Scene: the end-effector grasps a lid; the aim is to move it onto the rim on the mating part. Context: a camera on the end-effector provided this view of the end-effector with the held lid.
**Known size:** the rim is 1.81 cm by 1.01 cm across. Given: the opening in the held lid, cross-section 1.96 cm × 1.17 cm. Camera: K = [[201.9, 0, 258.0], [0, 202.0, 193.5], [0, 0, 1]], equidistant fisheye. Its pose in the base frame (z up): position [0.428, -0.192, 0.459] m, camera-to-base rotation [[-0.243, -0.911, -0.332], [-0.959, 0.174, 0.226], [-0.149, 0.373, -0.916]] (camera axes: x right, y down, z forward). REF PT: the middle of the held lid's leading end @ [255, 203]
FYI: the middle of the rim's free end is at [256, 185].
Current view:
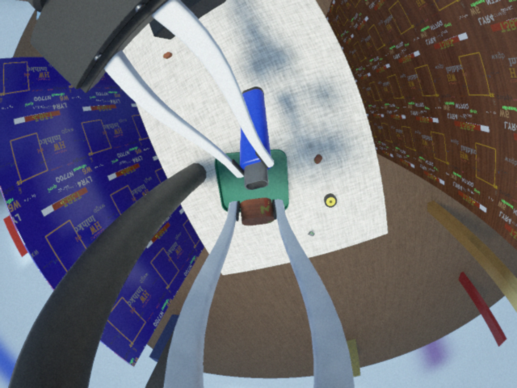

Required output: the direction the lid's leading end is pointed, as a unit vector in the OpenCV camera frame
[-0.12, -0.87, 0.49]

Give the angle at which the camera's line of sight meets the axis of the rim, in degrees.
59°

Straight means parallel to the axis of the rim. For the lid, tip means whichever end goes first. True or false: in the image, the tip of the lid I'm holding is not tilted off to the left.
False

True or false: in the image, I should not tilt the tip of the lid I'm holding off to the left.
True

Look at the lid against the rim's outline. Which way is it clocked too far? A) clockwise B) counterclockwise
A

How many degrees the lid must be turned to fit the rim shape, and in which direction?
20° counterclockwise

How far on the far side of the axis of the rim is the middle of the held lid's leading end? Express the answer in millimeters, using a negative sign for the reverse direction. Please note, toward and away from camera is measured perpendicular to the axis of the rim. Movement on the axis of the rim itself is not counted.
-3

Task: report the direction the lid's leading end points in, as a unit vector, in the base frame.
[0.66, 0.08, -0.75]

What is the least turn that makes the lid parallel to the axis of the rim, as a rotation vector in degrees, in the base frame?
[-3, 1, -3]

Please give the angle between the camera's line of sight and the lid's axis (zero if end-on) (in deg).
63°

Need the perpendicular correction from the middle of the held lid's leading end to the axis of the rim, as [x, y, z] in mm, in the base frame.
[-2.3, -0.2, -1.9]

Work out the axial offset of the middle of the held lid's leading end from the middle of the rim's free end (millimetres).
16 mm

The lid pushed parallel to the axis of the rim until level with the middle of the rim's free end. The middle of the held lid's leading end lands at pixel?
[255, 183]

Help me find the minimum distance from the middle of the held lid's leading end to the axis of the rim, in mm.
3 mm
